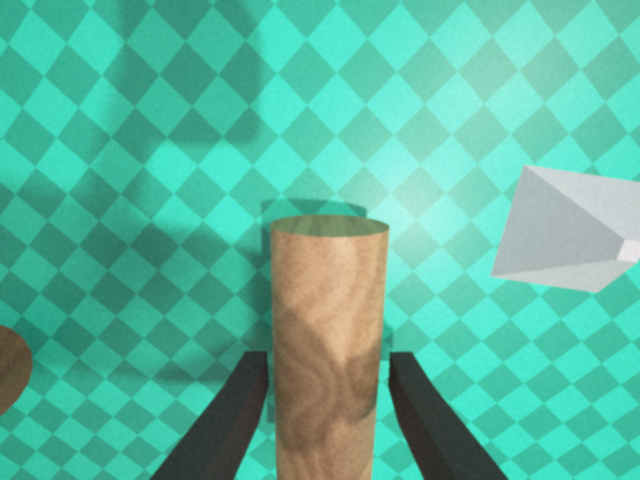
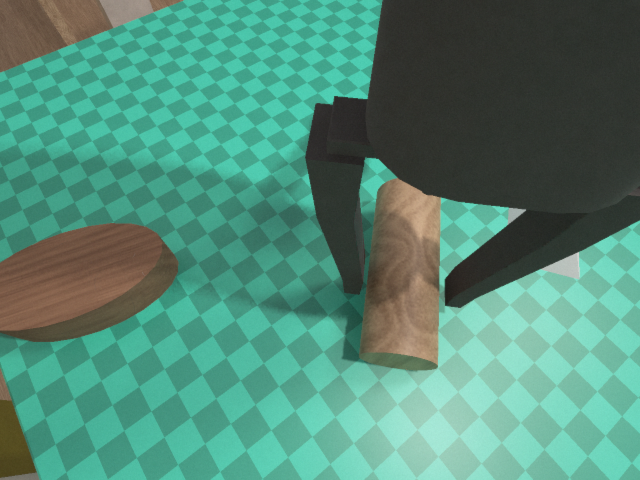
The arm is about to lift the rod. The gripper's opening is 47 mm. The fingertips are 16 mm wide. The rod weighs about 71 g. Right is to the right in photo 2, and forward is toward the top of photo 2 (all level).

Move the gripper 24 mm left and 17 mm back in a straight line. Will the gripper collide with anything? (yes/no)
yes
